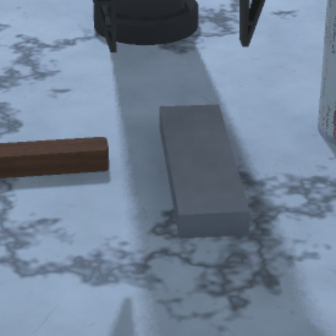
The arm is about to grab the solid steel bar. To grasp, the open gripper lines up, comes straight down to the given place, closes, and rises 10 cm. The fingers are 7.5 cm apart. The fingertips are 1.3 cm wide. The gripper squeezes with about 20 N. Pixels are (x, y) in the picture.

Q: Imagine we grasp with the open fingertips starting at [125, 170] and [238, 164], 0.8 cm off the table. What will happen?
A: It's held firmly, and lifts cleanly.
